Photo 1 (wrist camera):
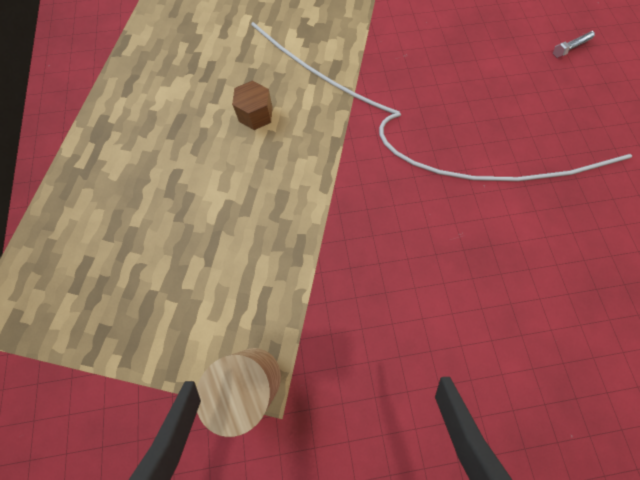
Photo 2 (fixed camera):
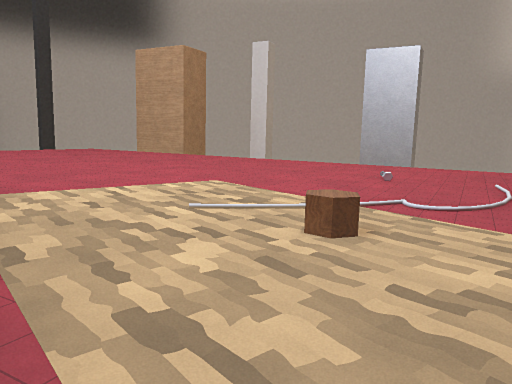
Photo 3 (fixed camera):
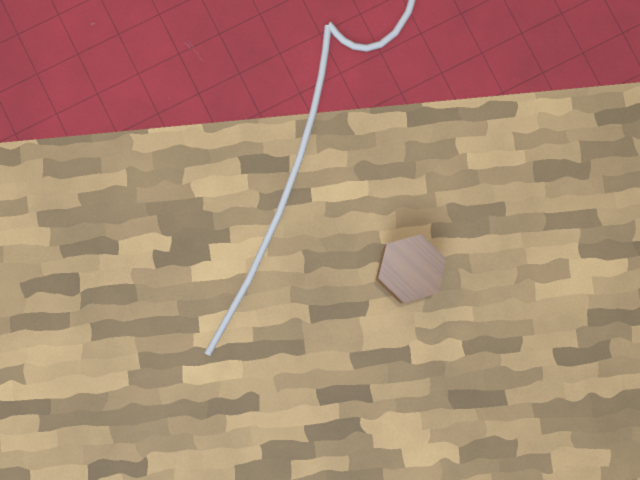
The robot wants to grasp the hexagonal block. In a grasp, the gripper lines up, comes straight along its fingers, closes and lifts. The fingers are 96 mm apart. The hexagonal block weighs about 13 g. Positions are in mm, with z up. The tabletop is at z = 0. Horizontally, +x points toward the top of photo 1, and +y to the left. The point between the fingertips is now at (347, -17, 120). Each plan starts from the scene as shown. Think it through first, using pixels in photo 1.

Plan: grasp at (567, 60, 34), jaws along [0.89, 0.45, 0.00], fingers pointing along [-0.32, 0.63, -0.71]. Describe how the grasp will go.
Open fingertips: (211, 60) and (252, 139)
Their height above the table: 34 mm
Way in: clear.
Between the pads: nothing. They close 6 mm short of it.
Answer: The fingers miss it, and close on air.

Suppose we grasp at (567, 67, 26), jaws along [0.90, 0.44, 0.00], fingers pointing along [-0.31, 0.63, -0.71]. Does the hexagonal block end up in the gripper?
Open fingertips: (207, 66) and (246, 144)
Their height above the table: 26 mm
Way in: clear.
The fingers overlap it by 5 mm from their tips.
They meet a corner or a slope.
That's too steep for friction to hold.
Answer: No.
